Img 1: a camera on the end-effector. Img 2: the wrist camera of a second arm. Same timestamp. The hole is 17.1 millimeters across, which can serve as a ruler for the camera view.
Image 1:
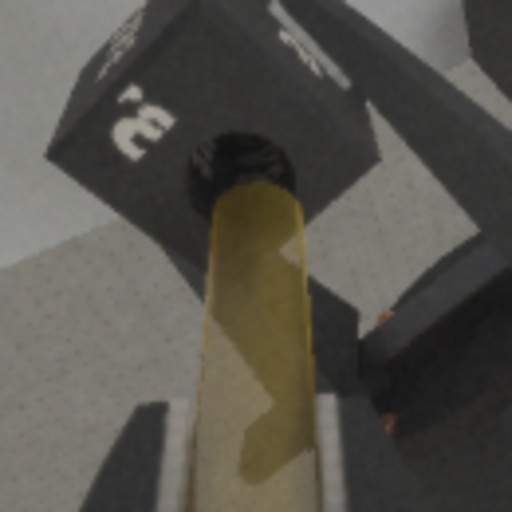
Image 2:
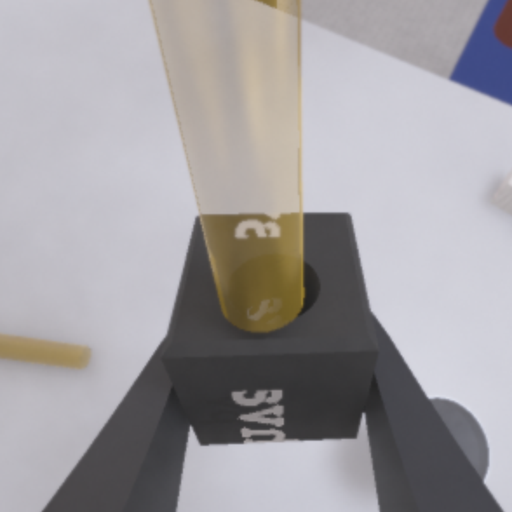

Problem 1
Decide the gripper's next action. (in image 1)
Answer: Move the held test tube 2.8 mm left and 5.0 mm towards the camera. Then push it straight in.
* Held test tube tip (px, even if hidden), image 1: (258, 218)
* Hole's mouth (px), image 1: (240, 183)
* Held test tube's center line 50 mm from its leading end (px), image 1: (255, 453)
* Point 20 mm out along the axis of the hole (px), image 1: (238, 253)
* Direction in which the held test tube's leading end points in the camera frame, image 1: [-0.04, -0.57, 0.82]
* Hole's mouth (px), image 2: (274, 285)
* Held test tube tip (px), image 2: (262, 302)
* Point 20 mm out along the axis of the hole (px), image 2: (268, 194)
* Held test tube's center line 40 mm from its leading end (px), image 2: (231, 43)
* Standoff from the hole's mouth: 1.9 mm
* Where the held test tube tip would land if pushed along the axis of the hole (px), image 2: (263, 309)
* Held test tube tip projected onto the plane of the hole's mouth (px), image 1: (258, 211)
